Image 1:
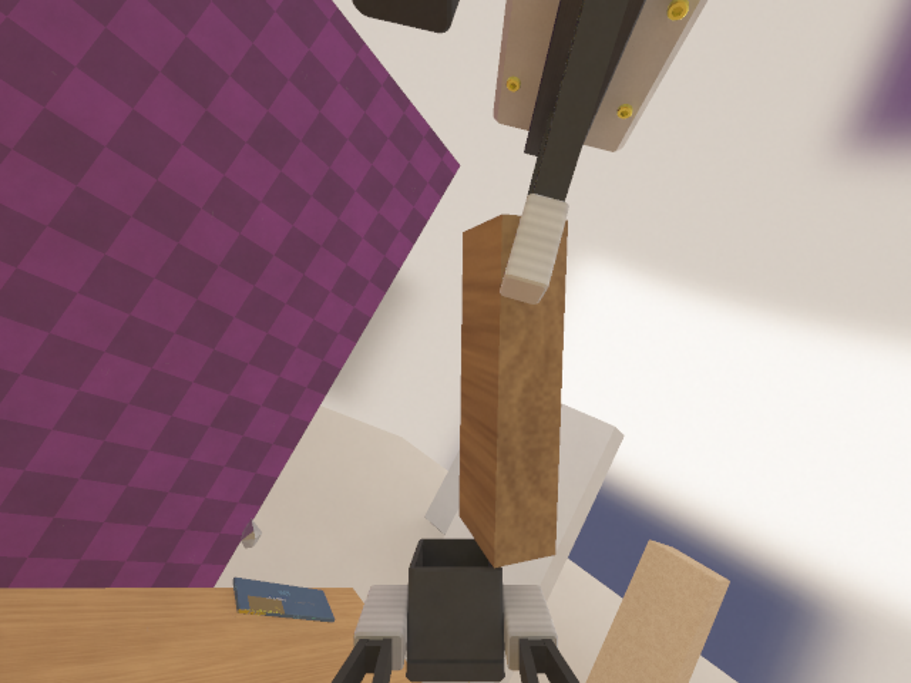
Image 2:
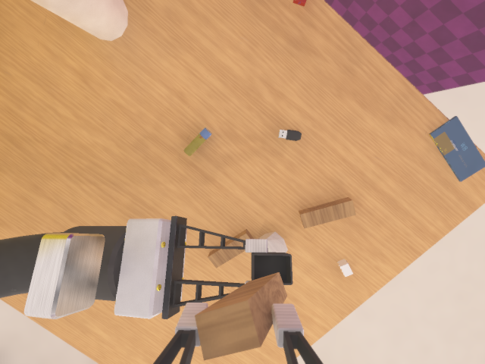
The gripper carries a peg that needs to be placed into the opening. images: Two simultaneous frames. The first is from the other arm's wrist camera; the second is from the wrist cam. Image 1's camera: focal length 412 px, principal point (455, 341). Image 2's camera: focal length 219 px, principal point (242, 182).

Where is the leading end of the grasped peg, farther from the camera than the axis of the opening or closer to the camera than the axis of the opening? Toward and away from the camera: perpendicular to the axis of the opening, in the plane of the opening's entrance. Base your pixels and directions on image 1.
closer
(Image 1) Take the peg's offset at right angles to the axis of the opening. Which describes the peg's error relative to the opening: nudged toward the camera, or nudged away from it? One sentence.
It's nudged toward the camera.
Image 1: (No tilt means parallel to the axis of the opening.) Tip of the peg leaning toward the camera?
No
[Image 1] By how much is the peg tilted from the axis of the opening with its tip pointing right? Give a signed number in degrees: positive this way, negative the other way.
-2
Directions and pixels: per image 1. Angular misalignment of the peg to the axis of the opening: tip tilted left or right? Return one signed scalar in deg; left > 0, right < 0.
+2
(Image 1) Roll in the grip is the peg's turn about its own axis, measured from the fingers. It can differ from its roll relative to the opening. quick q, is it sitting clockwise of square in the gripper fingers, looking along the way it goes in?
no
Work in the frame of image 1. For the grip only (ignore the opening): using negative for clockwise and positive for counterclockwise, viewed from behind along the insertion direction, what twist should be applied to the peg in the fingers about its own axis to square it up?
-19°
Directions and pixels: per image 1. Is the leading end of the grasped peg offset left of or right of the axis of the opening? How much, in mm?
right, 13.2 mm
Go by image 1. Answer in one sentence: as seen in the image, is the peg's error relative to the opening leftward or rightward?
Its error is rightward.
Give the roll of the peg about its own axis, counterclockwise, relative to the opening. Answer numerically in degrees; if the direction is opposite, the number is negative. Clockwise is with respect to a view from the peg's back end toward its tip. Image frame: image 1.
+19
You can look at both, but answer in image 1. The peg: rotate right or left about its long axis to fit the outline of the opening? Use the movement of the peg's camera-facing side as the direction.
left
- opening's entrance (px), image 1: (455, 551)
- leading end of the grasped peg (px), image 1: (503, 533)
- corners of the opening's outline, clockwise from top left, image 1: (423, 539), (487, 539), (496, 567), (414, 567)
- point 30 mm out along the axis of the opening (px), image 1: (455, 441)
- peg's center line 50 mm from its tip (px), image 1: (507, 350)
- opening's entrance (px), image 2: (272, 269)
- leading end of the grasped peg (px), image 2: (267, 288)
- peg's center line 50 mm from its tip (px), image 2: (248, 307)
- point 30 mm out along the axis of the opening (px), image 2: (278, 274)
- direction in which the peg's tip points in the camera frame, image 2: [0.31, 0.24, 0.92]
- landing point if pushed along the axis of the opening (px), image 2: (266, 286)
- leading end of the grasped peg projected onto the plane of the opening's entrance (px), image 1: (503, 556)
